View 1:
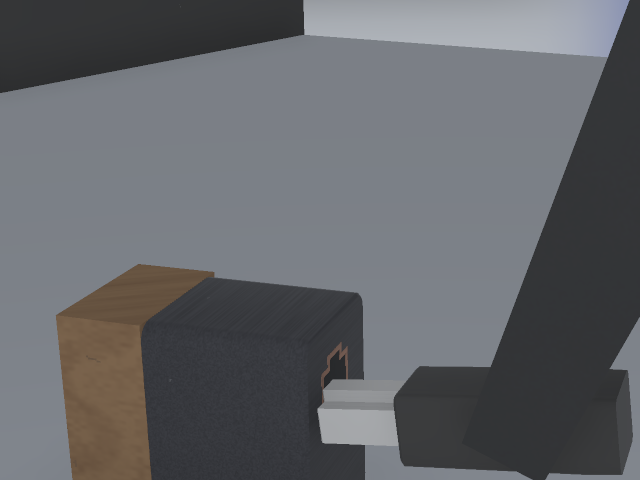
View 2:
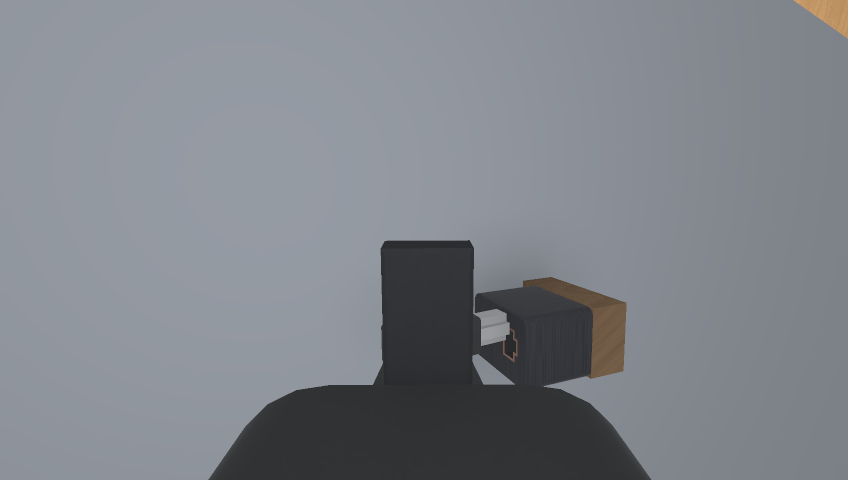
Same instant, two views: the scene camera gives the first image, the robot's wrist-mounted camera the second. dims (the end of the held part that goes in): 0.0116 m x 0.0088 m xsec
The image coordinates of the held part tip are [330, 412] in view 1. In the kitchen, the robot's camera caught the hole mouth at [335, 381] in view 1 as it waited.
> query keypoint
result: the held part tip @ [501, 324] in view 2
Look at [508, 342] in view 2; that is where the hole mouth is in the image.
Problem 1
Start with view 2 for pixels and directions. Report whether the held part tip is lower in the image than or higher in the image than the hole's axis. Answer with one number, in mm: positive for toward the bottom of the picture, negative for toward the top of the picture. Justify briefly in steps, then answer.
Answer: Tip at [501, 324], hole at [508, 342]
Gap along the axis ≈ 1.9 mm
Pushed straight in, it lands at [505, 323]
Its miss has a component of 19.4 px toward the top of the picture
Scale that way ≈ 2.43 px/mm
Offset = 19.4 / 2.43 = 8.0 mm
=> -8.0
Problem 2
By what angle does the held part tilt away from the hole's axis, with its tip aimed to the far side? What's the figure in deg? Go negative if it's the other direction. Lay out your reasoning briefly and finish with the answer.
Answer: If it were straight, the held part would be seen about 61° from end-on
It's seen about 55° from end-on
Its tail end leans 61 - 55 = 6° to the near side, so its tip points to the far side
=> 6
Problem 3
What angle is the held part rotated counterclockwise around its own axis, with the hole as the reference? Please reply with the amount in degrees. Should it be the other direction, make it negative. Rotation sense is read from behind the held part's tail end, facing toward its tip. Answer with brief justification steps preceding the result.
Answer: Across its tip, its midline runs from [501, 337] to [502, 311]
Matched to the hole, that would run from [501, 337] to [501, 311]
So it's rolled about 1° clockwise
=> -1
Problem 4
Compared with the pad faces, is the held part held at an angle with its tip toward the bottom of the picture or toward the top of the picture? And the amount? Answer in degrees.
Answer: 0°
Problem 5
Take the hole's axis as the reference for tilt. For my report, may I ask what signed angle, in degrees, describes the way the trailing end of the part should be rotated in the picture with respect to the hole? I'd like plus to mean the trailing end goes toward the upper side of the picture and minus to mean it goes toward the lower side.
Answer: +2°
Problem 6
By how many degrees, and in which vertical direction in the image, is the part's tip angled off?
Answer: 2° up
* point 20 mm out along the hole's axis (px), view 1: [438, 395]
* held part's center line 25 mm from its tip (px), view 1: [464, 416]
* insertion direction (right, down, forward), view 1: [-0.93, -0.08, 0.35]
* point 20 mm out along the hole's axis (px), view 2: [465, 350]
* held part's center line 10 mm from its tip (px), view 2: [482, 328]
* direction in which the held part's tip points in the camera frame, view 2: [0.89, -0.09, 0.46]
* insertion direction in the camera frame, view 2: [0.94, -0.08, 0.34]
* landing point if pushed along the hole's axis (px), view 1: [321, 411]
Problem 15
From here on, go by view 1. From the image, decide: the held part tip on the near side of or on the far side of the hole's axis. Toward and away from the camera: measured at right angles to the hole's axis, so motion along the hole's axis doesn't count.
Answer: near side
